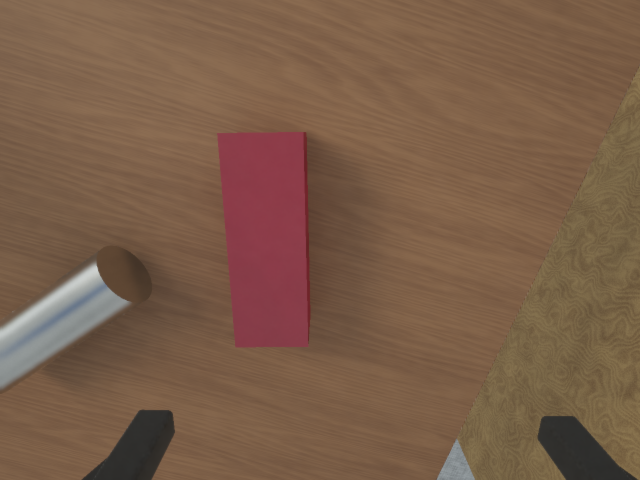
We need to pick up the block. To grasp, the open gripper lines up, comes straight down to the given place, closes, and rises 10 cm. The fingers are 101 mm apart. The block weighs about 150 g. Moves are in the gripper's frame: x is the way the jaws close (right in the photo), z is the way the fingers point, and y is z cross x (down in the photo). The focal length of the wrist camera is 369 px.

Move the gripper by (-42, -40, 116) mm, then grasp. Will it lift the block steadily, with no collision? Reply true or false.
true

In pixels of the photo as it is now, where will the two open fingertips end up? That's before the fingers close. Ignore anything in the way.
(173, 204) and (356, 206)

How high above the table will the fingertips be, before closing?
15 mm
